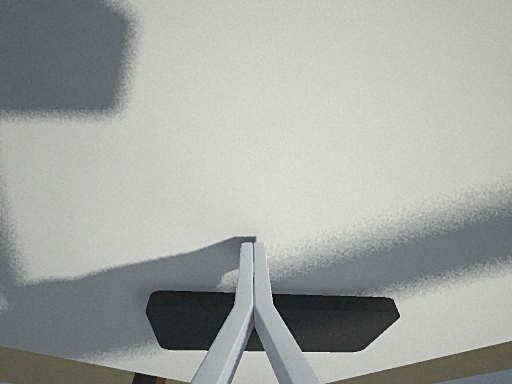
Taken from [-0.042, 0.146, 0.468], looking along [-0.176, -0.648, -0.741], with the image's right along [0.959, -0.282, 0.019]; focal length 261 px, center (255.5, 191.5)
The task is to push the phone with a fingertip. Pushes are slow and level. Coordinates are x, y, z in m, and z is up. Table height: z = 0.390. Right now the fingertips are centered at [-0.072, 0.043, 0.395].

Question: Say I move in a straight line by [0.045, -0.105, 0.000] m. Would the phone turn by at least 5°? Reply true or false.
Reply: true

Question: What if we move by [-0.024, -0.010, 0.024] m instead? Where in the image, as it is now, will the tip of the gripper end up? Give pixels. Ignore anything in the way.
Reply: [209, 322]
